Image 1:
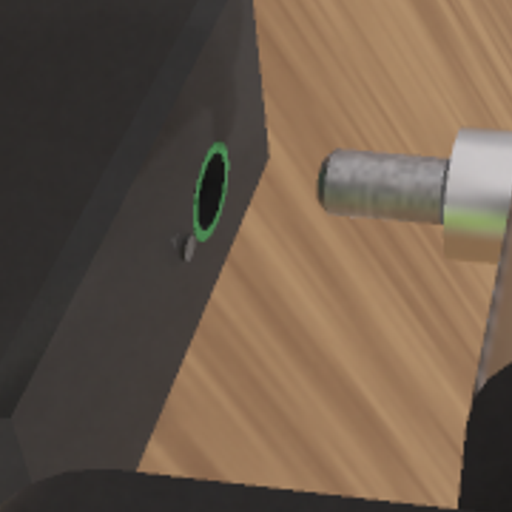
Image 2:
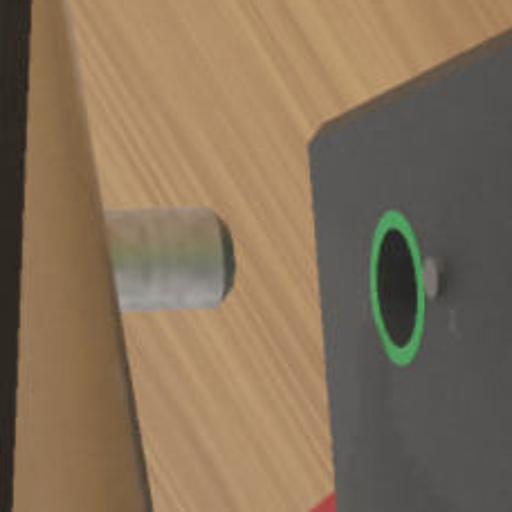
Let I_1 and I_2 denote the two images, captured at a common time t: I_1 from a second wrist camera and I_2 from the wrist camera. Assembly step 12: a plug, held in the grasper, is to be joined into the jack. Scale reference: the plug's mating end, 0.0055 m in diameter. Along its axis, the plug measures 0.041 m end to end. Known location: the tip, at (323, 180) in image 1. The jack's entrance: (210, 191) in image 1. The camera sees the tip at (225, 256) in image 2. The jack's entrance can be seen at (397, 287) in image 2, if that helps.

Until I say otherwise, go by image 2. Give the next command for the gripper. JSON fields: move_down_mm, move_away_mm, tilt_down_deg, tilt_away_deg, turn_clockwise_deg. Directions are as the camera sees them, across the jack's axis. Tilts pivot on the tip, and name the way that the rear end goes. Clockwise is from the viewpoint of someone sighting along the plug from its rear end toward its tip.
{"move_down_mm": 1.6, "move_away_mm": -4.5, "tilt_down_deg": -2, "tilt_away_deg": -1, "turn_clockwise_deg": 0}
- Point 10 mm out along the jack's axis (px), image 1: (336, 206)
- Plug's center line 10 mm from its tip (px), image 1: (443, 191)
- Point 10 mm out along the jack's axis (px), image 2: (205, 287)
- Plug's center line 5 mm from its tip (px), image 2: (133, 259)
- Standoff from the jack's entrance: 8 mm
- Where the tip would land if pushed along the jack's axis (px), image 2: (366, 256)
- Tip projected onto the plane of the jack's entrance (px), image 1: (231, 169)
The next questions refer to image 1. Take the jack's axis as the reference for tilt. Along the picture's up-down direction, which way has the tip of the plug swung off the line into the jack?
Downward
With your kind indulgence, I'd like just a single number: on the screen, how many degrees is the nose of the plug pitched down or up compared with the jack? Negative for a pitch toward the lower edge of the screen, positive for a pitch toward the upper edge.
-1.9°
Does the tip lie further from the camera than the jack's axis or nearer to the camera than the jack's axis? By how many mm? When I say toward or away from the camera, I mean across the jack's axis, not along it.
4 mm further
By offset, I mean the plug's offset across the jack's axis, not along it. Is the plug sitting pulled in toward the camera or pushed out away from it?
Pushed out away from the camera, 4 mm.
